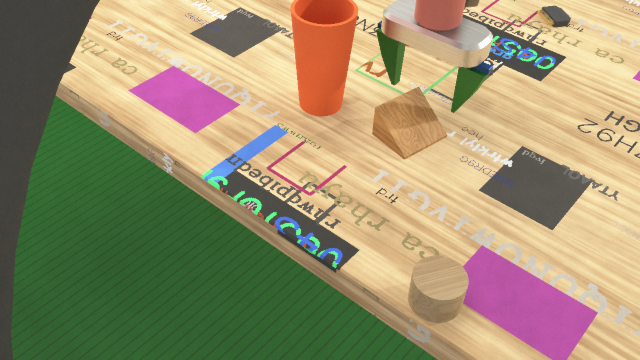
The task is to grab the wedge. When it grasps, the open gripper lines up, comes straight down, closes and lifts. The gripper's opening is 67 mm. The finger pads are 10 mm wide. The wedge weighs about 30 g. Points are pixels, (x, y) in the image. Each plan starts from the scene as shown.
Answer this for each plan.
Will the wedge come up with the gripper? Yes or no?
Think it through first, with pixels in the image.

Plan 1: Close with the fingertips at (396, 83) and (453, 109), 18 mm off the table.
Way in: clear.
Between the pads: nothing. They close 3 mm to the side of it.
Answer: No

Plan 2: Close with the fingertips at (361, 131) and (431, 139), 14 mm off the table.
Way in: clear.
The fingers overlap it by 10 mm from their tips.
They meet a corner or a slope.
That's too steep for friction to hold.
Answer: No
